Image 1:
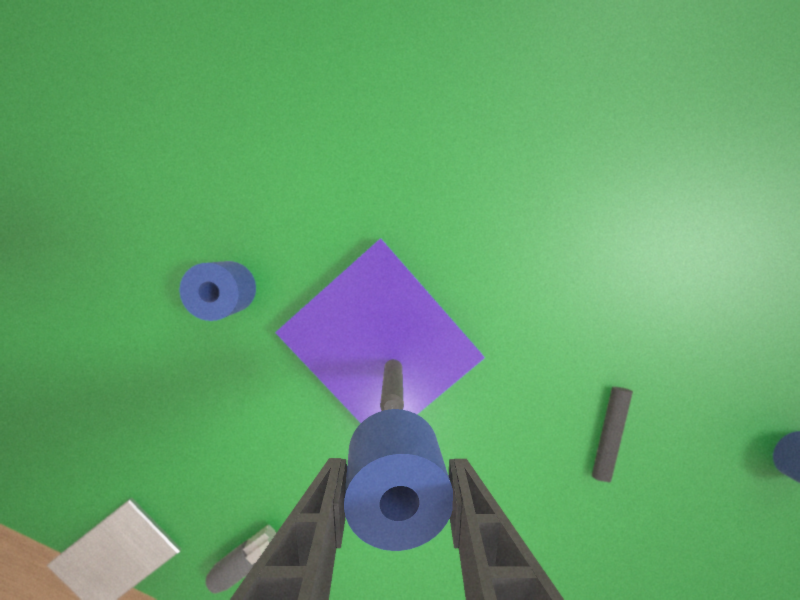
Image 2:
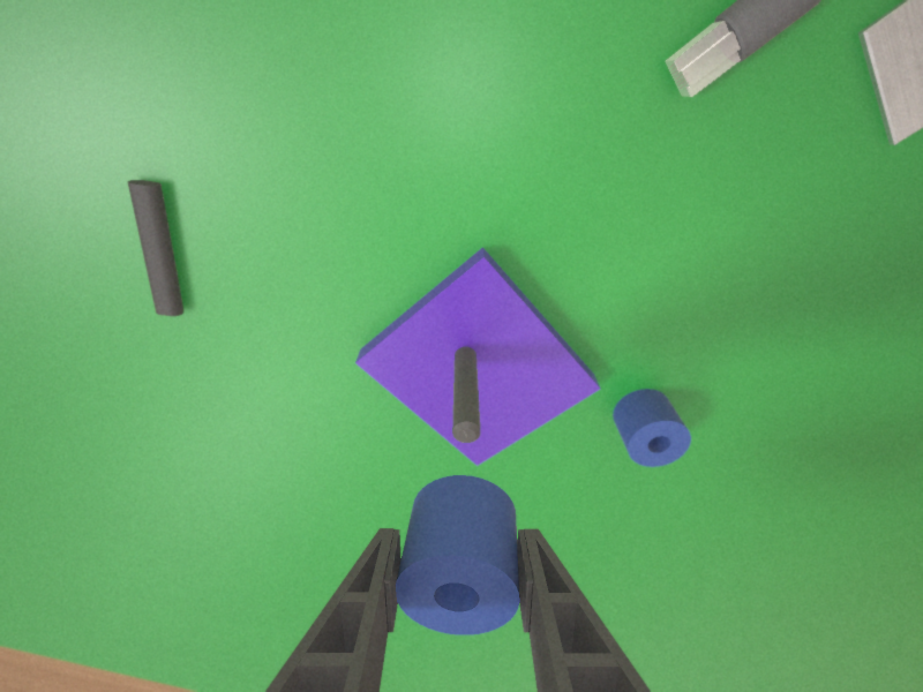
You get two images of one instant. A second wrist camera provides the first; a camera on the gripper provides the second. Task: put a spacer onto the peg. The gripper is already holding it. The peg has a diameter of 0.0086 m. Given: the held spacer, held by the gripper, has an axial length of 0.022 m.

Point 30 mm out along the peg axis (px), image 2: [467, 520]

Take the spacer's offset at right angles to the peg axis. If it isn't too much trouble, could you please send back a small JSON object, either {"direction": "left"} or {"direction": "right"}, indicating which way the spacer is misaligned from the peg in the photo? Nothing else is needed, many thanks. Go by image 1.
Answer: {"direction": "right"}

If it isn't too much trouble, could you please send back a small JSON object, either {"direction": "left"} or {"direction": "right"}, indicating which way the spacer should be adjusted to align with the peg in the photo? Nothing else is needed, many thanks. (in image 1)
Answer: {"direction": "left"}
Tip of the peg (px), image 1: [391, 407]
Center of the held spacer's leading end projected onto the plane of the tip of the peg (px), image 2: [463, 434]
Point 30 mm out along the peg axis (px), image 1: [390, 451]

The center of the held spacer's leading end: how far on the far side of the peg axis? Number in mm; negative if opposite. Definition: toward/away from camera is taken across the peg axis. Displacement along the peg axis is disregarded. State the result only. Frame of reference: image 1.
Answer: 0.5
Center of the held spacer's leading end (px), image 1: [393, 449]
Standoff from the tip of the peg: 28.4 mm

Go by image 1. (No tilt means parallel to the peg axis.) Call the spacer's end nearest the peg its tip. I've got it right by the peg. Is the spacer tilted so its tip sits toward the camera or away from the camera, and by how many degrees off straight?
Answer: Tip toward the camera, 3°

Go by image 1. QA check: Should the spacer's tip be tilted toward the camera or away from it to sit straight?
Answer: The tip should be tilted 3° away from the camera.
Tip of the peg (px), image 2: [466, 435]
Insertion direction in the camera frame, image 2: [0.00, -0.51, 0.86]
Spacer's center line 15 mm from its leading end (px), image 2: [459, 568]
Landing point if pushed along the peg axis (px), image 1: [394, 408]
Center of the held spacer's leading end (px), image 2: [464, 513]
